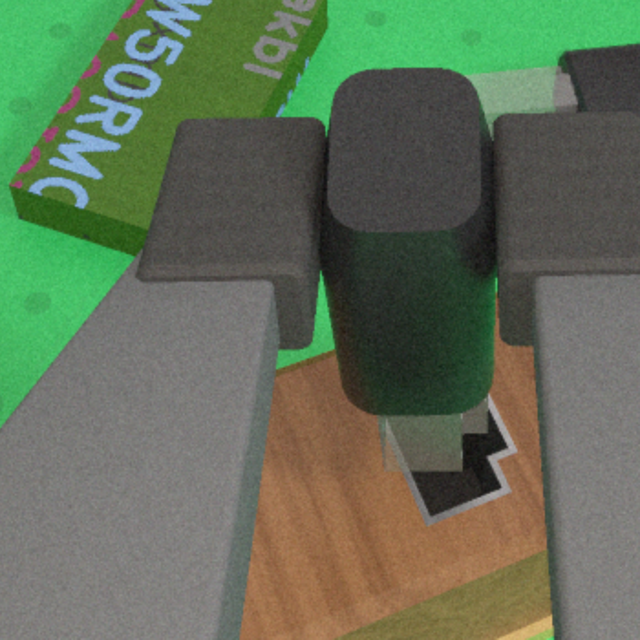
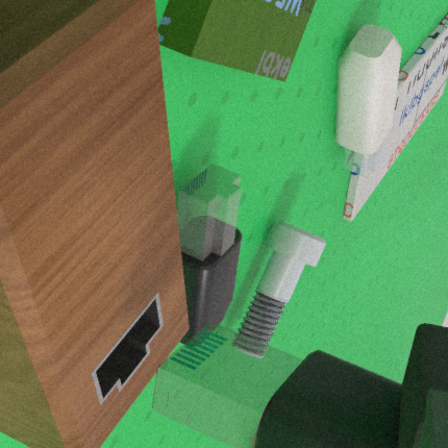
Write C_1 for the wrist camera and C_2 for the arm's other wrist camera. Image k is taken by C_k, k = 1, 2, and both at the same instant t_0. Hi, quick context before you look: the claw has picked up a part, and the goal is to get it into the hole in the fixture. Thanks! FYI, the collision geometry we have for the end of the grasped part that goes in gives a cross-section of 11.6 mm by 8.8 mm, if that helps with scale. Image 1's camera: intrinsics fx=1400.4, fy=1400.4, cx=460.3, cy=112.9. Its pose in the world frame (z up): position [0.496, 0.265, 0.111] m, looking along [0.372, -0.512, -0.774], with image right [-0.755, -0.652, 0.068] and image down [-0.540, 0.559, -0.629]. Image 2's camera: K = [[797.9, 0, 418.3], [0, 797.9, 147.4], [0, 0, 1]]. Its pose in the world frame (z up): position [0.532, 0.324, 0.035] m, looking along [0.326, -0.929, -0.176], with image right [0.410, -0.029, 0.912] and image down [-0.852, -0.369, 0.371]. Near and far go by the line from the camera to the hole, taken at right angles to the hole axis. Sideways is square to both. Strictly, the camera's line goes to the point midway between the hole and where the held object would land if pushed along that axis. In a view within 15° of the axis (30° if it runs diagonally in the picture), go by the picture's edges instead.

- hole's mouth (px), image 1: (439, 444)
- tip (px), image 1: (423, 408)
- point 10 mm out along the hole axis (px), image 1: (446, 393)
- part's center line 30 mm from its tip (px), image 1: (410, 223)
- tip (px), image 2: (181, 363)
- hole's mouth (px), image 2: (129, 347)
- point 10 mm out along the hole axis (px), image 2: (195, 379)
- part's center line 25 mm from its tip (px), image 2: (358, 440)
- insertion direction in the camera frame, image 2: [-0.91, -0.37, 0.18]
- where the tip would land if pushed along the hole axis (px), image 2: (129, 338)
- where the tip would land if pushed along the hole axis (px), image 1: (419, 448)
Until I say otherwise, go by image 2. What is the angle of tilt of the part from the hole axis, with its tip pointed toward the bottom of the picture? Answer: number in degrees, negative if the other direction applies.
2
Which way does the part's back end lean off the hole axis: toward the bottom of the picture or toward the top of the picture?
up
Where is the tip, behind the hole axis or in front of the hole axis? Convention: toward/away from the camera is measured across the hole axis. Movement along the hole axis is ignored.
in front
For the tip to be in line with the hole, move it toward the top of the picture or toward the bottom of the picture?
down
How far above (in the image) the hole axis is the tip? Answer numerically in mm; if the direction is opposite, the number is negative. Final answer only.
1
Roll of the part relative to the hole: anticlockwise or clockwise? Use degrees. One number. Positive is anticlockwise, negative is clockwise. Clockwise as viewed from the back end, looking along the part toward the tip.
-23
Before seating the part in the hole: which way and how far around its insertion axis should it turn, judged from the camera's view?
counterclockwise 23°
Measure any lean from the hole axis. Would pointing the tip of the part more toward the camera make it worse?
No
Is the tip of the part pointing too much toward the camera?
No
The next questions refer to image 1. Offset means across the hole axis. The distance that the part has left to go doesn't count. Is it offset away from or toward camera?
Toward
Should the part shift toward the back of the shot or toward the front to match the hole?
Toward the back
